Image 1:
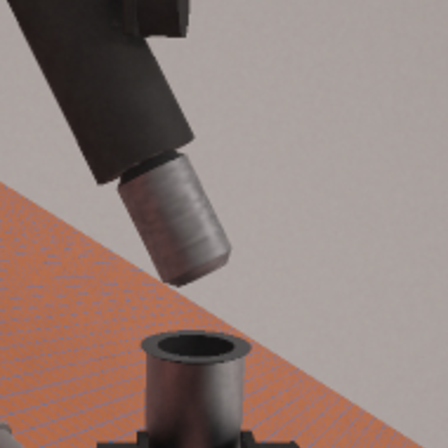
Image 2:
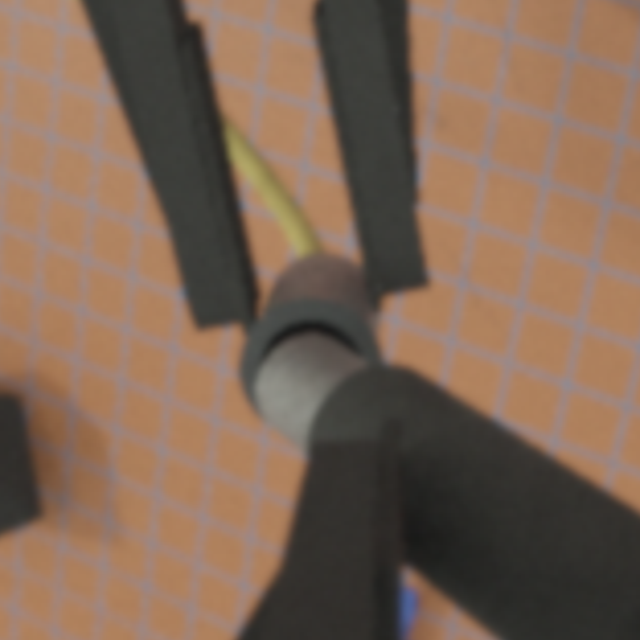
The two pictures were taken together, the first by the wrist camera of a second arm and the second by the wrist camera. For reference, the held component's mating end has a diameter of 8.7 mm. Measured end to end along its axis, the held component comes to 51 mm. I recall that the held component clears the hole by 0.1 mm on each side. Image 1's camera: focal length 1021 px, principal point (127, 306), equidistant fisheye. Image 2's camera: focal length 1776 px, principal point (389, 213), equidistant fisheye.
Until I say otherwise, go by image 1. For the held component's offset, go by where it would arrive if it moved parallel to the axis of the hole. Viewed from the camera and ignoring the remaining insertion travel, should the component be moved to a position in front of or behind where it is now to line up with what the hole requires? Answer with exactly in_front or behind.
behind
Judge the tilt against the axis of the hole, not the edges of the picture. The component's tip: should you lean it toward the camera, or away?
away
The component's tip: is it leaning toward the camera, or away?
toward
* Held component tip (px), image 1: (202, 275)
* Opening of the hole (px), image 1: (196, 345)
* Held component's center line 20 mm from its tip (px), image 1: (122, 113)
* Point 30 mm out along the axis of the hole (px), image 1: (202, 80)
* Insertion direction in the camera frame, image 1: [-0.01, 0.97, 0.25]
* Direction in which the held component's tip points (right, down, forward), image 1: [0.44, 0.90, 0.06]
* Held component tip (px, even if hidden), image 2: (298, 380)
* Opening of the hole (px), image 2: (311, 369)
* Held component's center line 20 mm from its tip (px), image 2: (415, 467)
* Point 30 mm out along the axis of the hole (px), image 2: (289, 479)
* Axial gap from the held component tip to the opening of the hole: 8.6 mm
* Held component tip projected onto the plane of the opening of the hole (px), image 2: (304, 354)
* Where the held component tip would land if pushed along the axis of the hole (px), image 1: (200, 349)
